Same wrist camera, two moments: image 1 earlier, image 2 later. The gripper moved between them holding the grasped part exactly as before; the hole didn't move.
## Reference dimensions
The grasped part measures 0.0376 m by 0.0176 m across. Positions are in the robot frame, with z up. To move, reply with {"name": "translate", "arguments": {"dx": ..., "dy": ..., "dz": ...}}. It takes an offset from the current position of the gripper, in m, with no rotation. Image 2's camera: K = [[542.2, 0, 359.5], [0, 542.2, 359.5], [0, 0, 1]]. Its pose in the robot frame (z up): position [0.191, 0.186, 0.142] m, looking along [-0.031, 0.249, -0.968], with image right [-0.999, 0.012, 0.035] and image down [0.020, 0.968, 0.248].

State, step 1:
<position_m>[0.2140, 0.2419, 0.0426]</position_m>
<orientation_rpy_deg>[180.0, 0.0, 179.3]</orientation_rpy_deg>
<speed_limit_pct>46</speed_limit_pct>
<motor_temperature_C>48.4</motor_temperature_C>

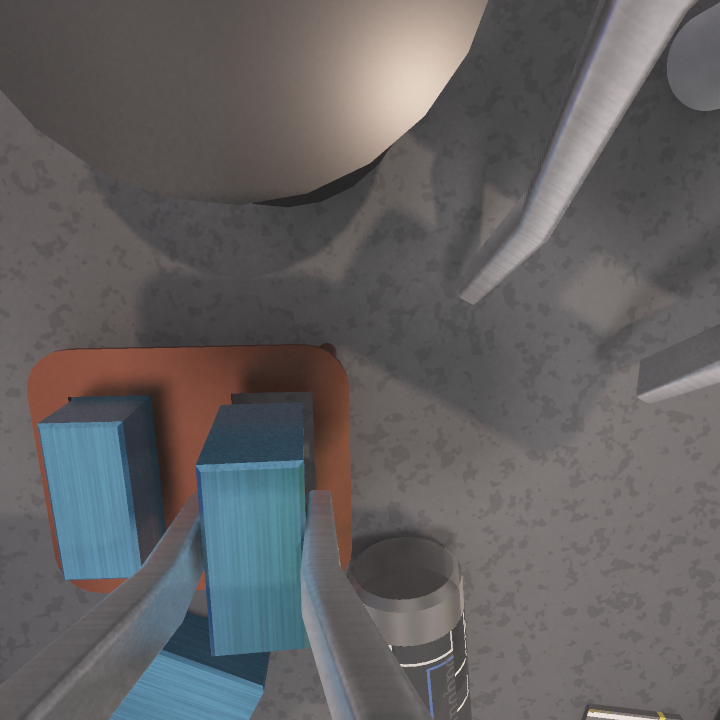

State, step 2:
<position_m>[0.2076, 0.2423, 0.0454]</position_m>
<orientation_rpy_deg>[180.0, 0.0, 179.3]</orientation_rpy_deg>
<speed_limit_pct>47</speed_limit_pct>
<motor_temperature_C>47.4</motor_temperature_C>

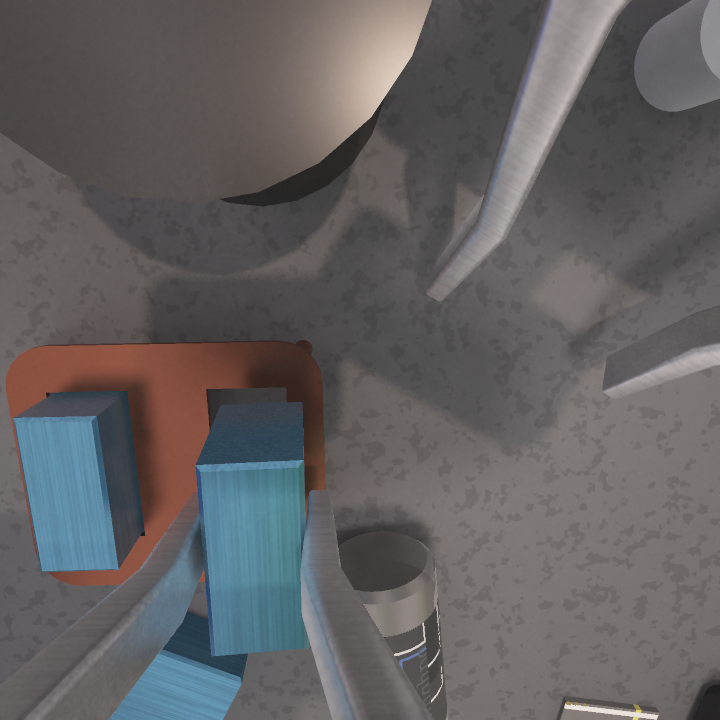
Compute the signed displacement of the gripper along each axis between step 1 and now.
[-0.0064, 0.0004, 0.0028]
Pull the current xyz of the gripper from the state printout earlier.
[0.2076, 0.2423, 0.0454]
